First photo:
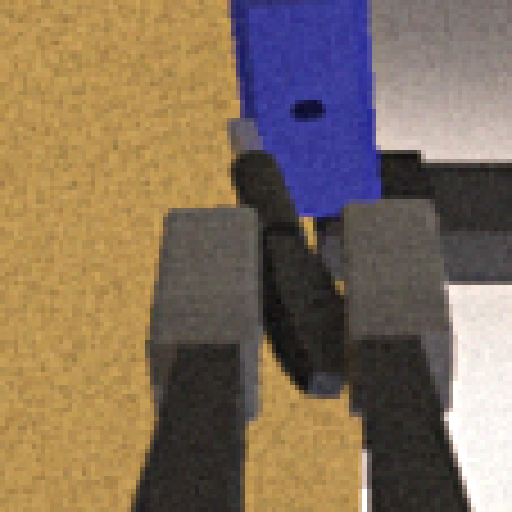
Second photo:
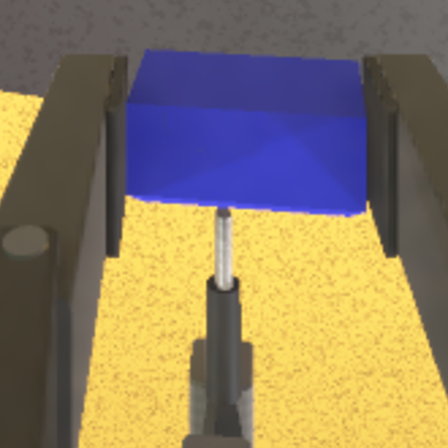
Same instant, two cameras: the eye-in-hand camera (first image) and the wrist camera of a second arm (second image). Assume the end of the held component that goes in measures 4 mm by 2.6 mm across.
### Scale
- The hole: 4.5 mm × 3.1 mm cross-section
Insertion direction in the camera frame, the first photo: [-0.11, -0.48, 0.87]

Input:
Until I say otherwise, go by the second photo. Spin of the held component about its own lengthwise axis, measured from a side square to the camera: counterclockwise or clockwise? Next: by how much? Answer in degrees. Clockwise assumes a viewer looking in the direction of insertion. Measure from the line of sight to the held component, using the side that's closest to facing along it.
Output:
Can't tell exactly from this view: probably between 28.0° clockwise and 13.0° counterclockwise. A closer look or another angle would help.
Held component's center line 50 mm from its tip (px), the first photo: (323, 376)
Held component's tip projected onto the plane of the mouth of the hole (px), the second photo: (223, 149)

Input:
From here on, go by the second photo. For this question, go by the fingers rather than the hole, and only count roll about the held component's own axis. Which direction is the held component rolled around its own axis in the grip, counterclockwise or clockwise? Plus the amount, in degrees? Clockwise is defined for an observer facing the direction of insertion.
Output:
Unclear from this view: somewhere between 33.0° clockwise and 3.0° counterclockwise. A closer look or another angle would help.
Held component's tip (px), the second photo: (223, 212)
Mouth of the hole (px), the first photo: (308, 110)
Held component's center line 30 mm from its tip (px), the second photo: (223, 409)
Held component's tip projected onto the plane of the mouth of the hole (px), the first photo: (238, 87)

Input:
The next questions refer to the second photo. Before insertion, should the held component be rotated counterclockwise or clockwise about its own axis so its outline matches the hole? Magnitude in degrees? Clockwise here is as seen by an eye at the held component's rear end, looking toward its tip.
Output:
Can't tell exactly from this view: probably between 10.0° clockwise and 25.0° counterclockwise. I'd look again from closer, or from another side.

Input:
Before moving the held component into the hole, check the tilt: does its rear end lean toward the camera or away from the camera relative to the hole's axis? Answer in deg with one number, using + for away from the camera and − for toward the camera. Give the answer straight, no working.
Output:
-7.6

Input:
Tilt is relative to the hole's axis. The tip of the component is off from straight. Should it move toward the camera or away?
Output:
toward
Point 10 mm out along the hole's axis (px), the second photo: (246, 245)

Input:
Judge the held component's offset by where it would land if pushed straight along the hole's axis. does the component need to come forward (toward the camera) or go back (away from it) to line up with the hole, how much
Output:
forward, 9.0 mm

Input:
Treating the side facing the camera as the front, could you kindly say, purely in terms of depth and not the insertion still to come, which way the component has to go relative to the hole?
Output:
Toward the front
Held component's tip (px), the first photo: (240, 126)
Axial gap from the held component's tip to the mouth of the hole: 10.6 mm
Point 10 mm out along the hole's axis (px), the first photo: (313, 148)
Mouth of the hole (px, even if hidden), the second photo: (246, 182)
